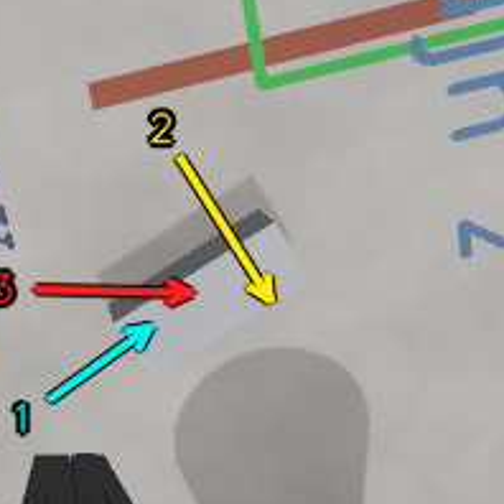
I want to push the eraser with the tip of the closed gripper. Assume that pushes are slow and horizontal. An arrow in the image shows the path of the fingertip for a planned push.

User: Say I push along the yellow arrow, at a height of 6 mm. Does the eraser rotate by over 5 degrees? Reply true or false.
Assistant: true
